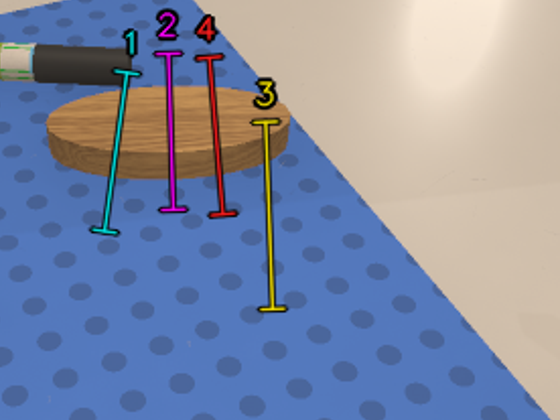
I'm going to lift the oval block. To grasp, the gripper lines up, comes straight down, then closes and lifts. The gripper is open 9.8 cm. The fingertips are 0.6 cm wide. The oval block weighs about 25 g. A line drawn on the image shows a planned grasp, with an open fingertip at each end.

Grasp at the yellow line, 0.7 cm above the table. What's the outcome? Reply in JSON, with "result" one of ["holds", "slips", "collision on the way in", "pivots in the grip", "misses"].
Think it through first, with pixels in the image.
Open fingertips: [272, 309] and [265, 122]
Way in: a finger hits the oval block at [256, 107].
Answer: {"result": "collision on the way in"}
